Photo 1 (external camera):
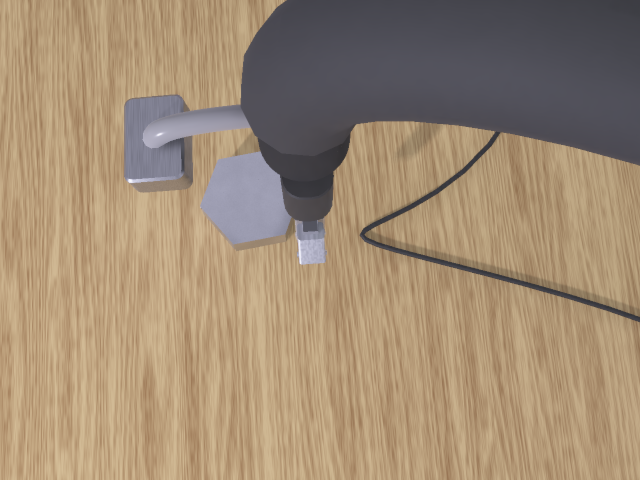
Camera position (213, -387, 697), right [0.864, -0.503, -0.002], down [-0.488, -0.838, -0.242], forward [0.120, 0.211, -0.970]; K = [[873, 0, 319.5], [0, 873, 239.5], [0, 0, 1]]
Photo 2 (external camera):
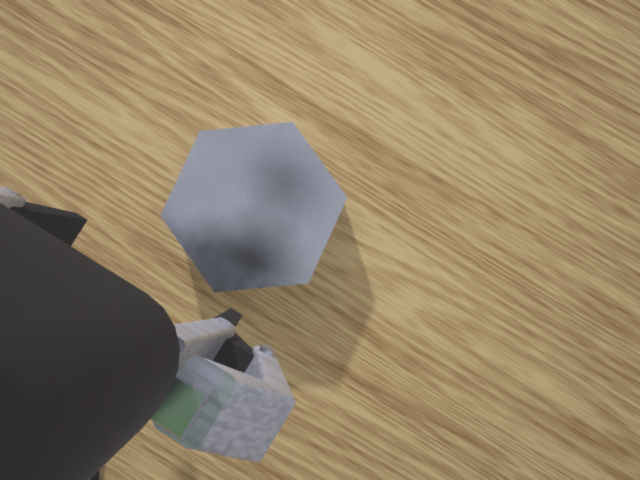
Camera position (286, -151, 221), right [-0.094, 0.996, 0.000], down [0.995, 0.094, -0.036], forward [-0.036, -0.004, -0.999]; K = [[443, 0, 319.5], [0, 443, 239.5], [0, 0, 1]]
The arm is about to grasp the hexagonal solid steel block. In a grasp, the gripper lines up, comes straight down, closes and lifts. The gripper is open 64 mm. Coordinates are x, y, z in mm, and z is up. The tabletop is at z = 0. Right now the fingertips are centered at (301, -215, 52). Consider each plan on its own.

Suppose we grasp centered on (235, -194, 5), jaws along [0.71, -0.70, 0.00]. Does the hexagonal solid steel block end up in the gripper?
No

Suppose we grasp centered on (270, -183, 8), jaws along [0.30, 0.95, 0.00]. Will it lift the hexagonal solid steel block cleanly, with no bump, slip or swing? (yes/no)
no

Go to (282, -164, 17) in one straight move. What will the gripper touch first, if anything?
The hexagonal solid steel block

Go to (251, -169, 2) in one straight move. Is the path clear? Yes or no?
No
